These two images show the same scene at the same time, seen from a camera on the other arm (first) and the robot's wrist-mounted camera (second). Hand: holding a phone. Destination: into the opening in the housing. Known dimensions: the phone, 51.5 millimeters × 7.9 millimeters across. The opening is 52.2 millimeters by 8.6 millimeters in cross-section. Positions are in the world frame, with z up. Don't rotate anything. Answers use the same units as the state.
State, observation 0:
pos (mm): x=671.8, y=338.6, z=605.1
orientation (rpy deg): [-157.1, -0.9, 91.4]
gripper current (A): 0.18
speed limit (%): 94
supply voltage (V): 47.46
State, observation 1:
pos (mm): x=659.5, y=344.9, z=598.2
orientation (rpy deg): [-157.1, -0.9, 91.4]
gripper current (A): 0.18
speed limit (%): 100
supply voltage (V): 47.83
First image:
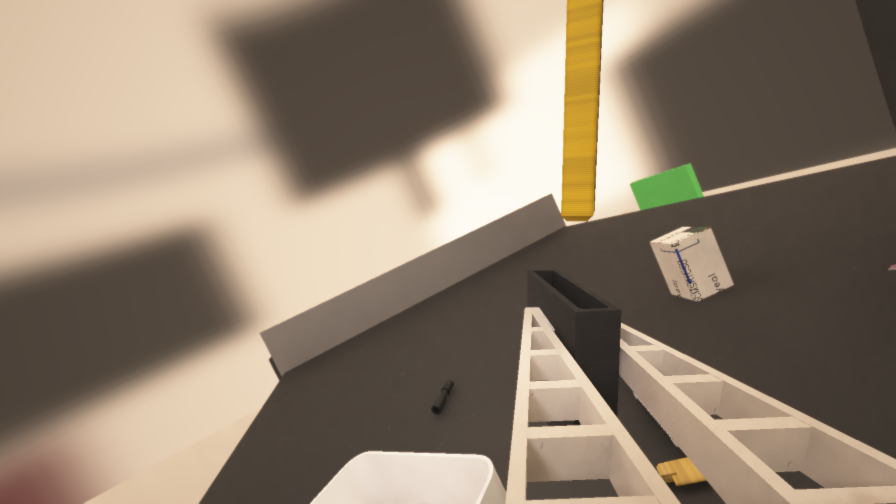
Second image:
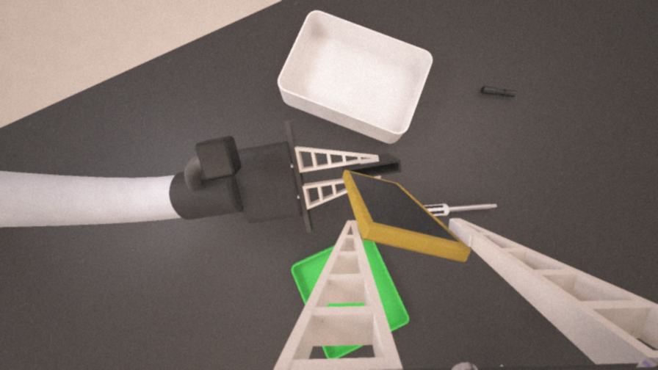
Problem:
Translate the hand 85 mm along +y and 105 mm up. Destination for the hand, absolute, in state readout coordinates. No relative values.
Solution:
x=659.5, y=429.9, z=703.2
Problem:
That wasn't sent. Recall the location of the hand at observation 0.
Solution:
x=671.8, y=338.6, z=605.1
